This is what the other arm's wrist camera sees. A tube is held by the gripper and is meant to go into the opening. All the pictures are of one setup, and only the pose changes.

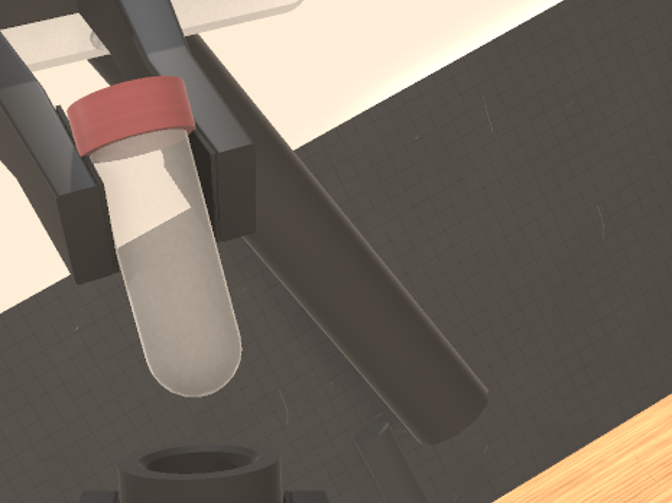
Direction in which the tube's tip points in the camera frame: [0.26, 0.96, 0.11]
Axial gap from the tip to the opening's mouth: 0.97 cm

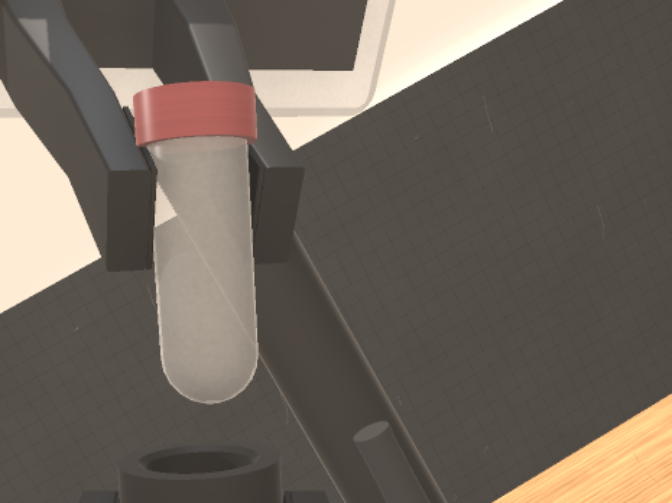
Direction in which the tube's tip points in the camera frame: [0.06, 0.99, 0.14]
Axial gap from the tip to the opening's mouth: 0.85 cm

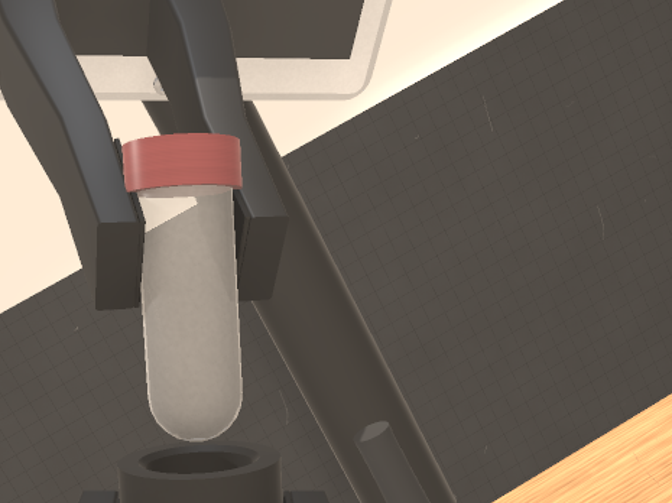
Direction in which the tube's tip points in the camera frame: [0.05, 0.99, 0.12]
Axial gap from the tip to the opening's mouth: 0.27 cm

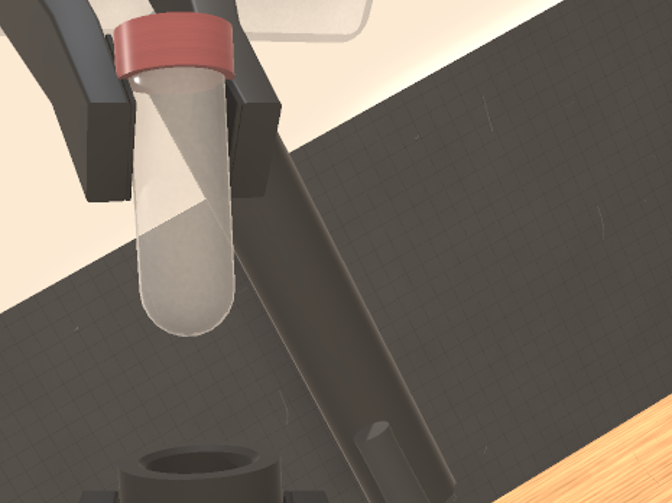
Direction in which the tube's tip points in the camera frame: [0.05, 0.99, 0.12]
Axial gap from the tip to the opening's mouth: 1.79 cm
